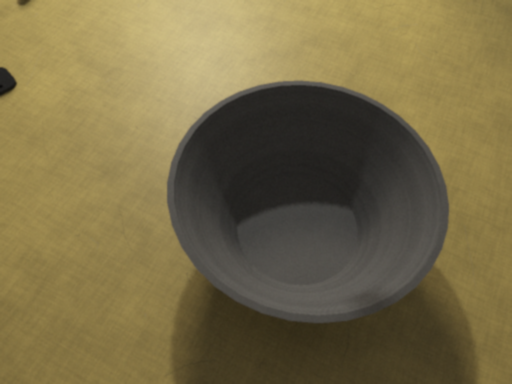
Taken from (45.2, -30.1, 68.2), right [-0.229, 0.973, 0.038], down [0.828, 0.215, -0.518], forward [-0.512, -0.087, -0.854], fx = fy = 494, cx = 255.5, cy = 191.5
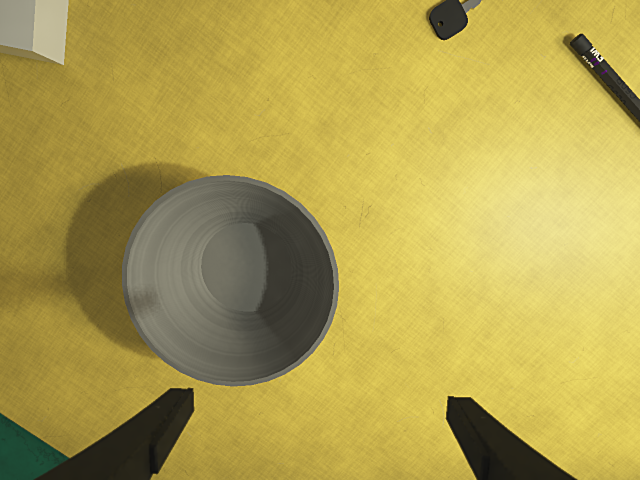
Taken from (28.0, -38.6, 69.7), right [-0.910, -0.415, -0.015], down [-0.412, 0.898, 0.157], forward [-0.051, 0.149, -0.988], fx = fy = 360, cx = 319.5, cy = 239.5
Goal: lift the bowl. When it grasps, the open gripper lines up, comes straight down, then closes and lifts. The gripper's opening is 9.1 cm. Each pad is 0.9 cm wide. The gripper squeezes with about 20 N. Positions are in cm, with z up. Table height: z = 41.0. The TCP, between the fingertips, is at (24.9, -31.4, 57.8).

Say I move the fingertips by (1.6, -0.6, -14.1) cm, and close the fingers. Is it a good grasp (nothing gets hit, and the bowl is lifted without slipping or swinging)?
No.

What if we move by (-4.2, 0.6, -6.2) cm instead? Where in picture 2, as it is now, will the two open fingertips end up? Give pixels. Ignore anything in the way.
(303, 370) and (472, 375)

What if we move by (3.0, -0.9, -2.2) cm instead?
(154, 321) and (374, 327)

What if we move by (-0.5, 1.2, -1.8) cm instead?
(210, 400) and (428, 407)

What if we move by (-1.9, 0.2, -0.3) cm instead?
(242, 419) and (486, 427)

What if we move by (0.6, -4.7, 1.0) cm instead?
(218, 285) and (510, 293)
